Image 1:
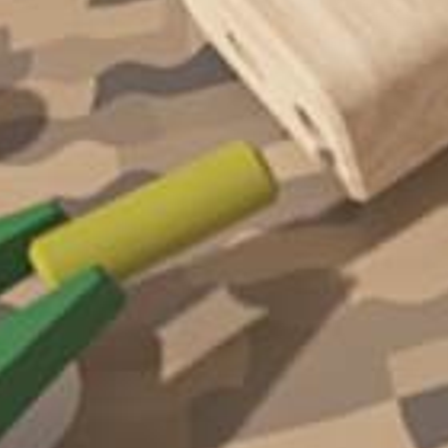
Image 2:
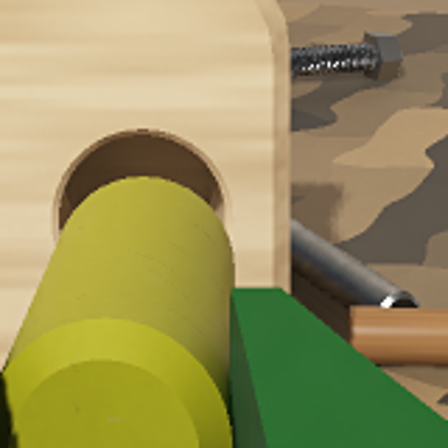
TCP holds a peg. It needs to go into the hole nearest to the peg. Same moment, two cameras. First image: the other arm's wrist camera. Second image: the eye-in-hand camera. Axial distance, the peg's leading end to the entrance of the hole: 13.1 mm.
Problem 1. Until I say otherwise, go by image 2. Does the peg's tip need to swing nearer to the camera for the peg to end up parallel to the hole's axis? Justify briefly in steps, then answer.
If it were straight, the peg would be seen about 18° from end-on
It's seen about 14° from end-on
Its back end leans 18 - 14 = 4° nearer to the camera, so its tip points further from the camera
Final answer: Yes
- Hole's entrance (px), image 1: [315, 136]
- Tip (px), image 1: [266, 167]
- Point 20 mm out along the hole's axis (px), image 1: [239, 184]
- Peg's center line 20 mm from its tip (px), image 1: [182, 210]
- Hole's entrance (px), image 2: [142, 220]
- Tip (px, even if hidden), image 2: [145, 262]
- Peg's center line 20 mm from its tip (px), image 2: [132, 324]
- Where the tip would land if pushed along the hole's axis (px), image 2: [143, 220]
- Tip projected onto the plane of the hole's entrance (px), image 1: [315, 136]
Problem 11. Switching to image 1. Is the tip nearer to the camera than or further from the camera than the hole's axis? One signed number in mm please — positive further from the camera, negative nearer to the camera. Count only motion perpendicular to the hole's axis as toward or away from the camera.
-0.1
